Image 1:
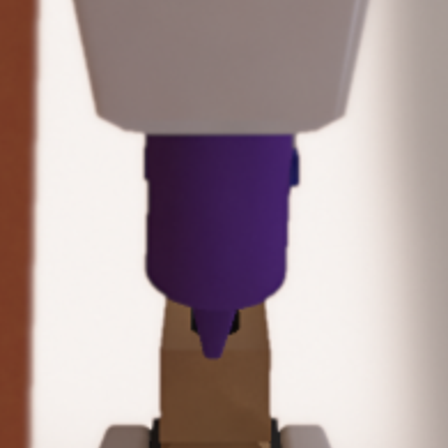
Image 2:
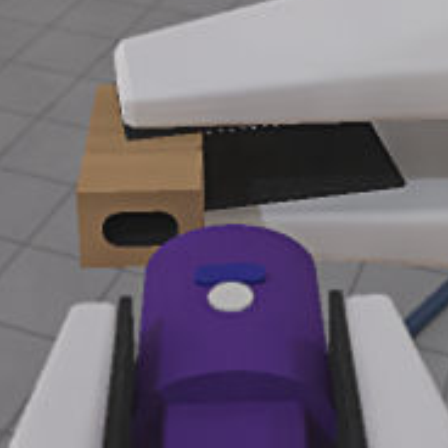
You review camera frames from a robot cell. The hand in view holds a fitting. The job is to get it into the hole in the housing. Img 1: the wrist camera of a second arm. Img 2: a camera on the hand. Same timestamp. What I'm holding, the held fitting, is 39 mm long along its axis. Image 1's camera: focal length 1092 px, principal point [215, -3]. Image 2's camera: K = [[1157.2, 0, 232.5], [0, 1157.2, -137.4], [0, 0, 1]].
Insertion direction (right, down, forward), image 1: [0.00, 0.99, 0.12]
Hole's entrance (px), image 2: [140, 229]
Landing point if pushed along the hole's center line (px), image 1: [212, 366]
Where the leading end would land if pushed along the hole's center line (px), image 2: [229, 228]
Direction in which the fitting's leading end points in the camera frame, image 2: [-0.02, -0.25, 0.97]
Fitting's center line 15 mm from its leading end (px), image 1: [219, 151]
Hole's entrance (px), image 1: [215, 317]
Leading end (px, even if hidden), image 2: [229, 235]
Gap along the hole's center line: 1 mm
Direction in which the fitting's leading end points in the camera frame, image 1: [-0.04, 0.99, 0.12]
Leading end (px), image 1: [212, 350]
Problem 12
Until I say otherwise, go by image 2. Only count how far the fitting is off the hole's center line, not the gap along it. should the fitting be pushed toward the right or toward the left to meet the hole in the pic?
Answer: toward the left
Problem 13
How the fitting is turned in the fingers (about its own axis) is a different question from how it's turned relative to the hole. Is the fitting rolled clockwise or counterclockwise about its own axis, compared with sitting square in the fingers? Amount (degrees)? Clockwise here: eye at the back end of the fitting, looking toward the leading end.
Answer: 0 deg
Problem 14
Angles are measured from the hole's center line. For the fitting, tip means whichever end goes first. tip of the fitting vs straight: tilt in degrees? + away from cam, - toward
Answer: +2°
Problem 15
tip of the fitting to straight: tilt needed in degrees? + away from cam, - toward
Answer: -2°
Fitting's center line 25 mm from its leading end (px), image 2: [233, 417]
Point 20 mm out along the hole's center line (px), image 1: [215, 75]
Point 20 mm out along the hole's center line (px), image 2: [126, 372]
